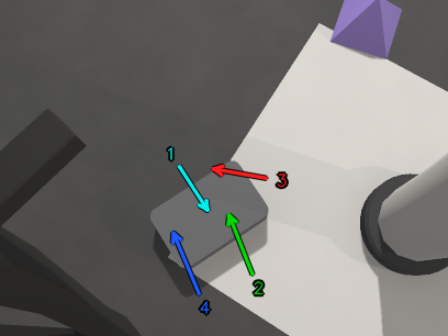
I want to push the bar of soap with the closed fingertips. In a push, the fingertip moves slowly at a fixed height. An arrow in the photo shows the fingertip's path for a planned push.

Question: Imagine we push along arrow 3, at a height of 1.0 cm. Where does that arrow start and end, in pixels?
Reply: From (266, 178) to (213, 168)

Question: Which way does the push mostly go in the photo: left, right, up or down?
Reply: left

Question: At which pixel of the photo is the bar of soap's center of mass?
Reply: (210, 215)

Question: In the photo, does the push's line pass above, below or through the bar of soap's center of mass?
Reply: Above it

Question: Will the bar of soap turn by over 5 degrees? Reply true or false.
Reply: true
